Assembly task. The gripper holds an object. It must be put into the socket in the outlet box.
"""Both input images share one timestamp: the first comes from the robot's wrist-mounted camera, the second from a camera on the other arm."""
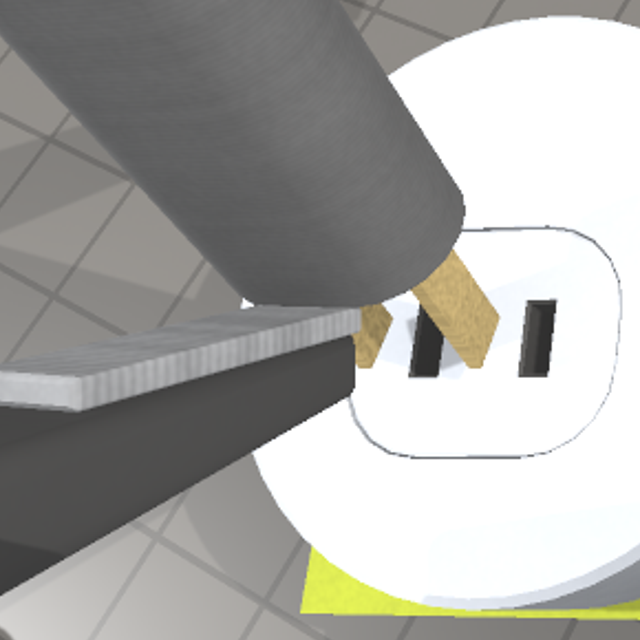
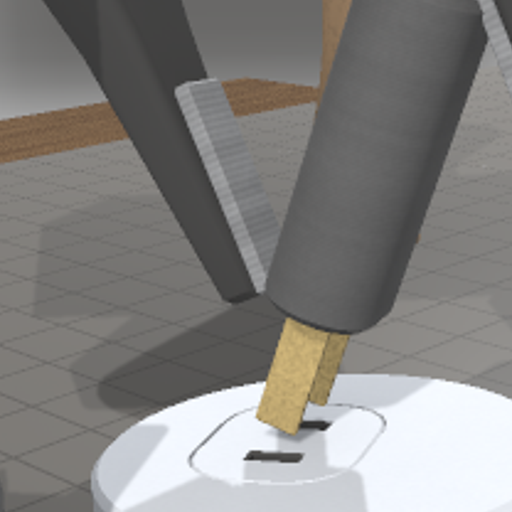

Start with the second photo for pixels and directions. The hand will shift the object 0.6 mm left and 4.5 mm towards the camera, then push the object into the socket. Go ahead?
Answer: Not yet. Tilt the object's rear end 20.4° left and 7.2° away from the camera, pivoting on its tip. Then make that move, and push it straight in.
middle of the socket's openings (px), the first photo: (482, 339)
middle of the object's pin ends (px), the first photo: (431, 344)
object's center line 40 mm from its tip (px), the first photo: (234, 89)
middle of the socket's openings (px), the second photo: (289, 440)
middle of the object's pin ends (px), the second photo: (291, 412)
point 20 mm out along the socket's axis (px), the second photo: (278, 306)
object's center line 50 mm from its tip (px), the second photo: (400, 83)
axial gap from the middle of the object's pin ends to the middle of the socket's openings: 2.6 mm
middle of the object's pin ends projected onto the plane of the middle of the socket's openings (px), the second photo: (292, 429)
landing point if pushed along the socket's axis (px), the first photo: (443, 349)
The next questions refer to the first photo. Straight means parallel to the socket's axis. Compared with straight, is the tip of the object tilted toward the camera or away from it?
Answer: The tip is tilted 8.6° toward the camera.
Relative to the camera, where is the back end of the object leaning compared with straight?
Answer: Away from the camera
